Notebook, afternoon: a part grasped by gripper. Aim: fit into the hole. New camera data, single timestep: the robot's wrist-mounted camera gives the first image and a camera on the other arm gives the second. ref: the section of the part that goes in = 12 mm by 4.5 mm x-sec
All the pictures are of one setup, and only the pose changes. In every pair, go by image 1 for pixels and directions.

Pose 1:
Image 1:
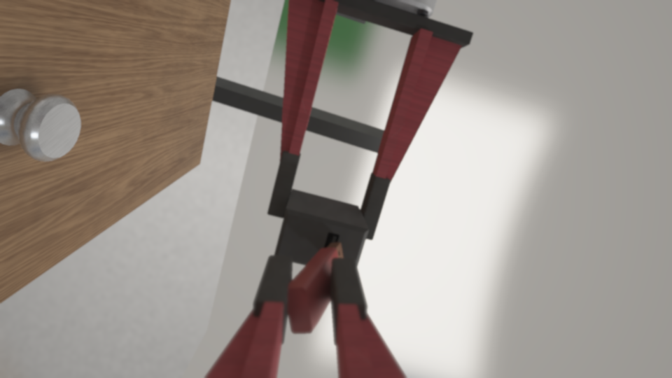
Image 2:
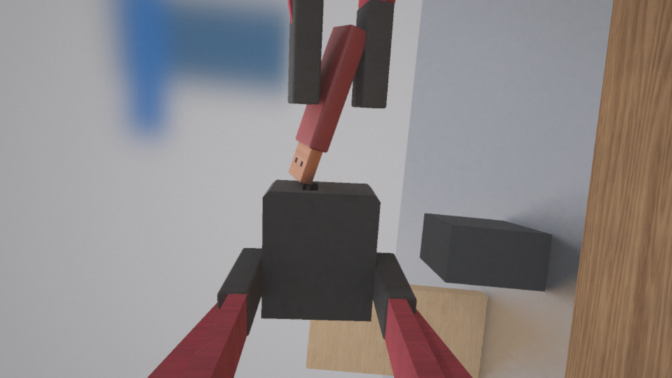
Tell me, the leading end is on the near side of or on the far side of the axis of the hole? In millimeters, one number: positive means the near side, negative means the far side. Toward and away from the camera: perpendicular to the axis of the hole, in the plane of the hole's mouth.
-3.7
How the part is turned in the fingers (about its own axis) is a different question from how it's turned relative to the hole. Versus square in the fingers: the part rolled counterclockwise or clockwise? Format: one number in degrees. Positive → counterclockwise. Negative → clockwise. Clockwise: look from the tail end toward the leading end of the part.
13
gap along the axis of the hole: 2.1 mm

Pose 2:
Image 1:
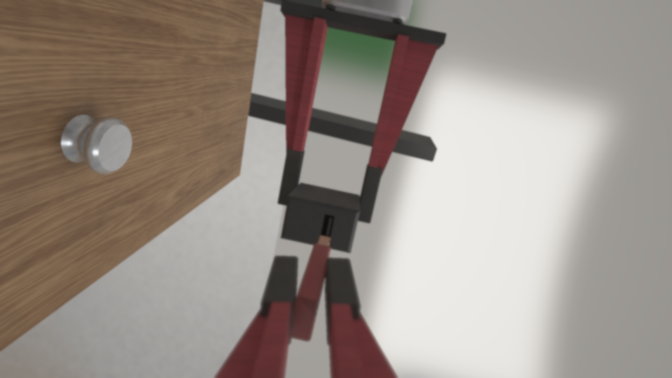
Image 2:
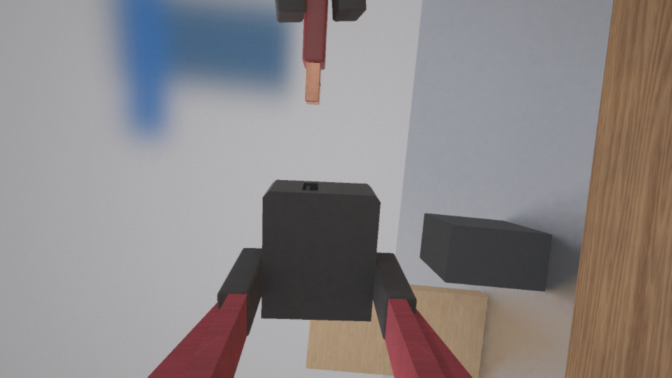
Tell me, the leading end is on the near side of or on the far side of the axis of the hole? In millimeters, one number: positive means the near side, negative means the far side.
-1.7
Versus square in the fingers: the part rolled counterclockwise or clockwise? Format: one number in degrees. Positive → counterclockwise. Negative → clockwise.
-8
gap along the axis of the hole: 27.8 mm

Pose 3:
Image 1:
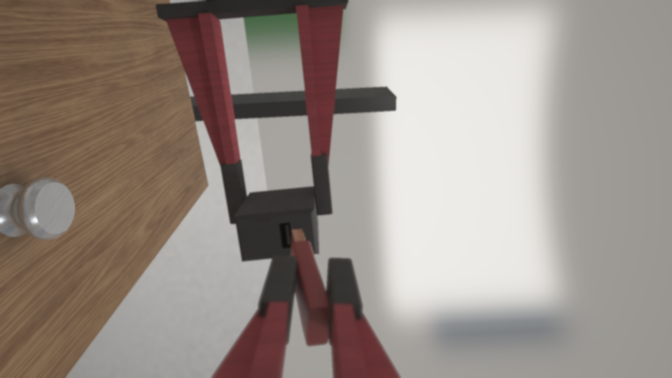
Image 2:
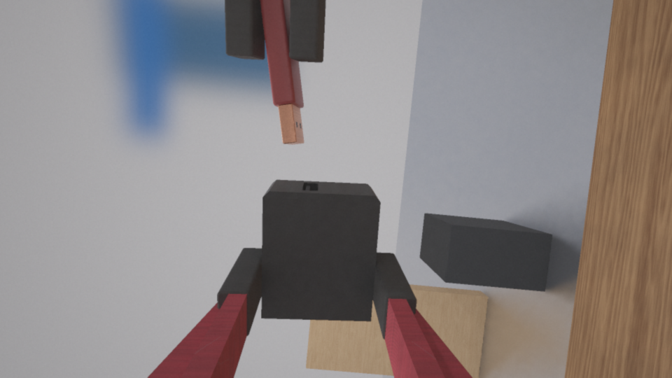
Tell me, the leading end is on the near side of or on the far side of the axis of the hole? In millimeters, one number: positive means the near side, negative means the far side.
3.9
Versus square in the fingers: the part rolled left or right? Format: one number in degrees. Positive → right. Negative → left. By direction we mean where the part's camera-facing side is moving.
1
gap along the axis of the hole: 14.6 mm

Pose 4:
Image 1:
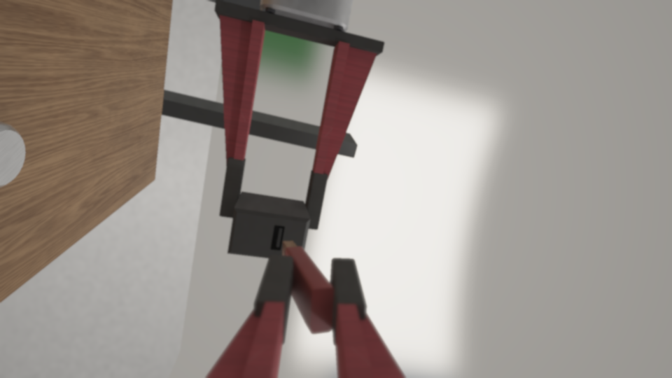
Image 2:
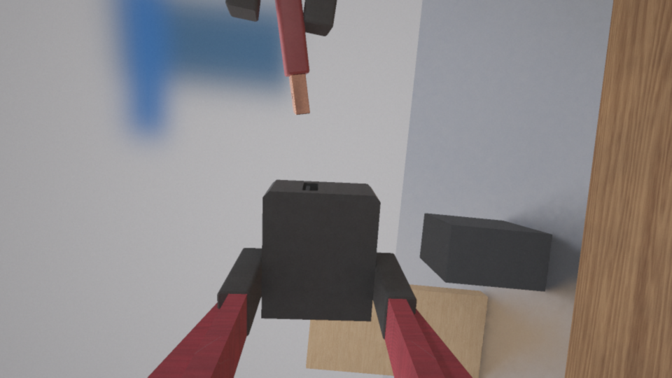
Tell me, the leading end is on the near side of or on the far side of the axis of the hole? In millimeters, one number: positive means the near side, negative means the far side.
0.3
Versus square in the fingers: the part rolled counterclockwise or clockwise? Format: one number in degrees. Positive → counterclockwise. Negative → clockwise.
0
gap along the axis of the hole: 24.4 mm
